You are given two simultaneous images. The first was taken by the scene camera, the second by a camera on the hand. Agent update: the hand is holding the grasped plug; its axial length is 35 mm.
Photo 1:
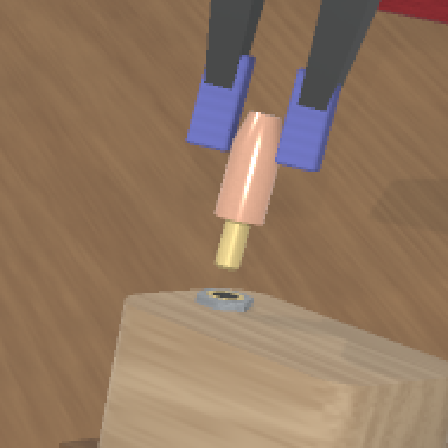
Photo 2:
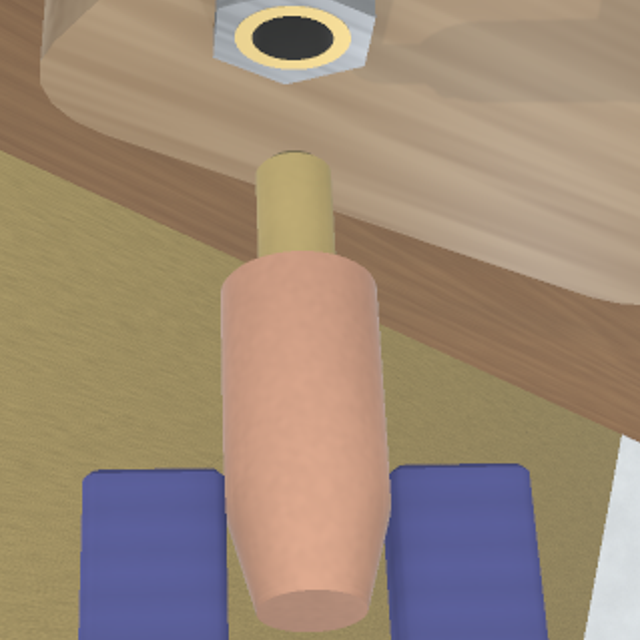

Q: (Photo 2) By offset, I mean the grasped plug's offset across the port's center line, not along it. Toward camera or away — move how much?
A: 6 mm toward the camera.

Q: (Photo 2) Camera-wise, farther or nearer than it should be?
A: Farther

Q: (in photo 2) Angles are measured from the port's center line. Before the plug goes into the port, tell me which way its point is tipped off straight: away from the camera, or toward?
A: Away

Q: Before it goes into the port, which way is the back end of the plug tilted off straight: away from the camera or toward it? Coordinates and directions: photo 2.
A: The back end is tilted 7.6° toward the camera.

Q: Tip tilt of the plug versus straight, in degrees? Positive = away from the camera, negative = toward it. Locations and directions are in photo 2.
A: +7.6°

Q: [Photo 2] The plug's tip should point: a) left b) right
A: b

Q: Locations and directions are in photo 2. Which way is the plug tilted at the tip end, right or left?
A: Left
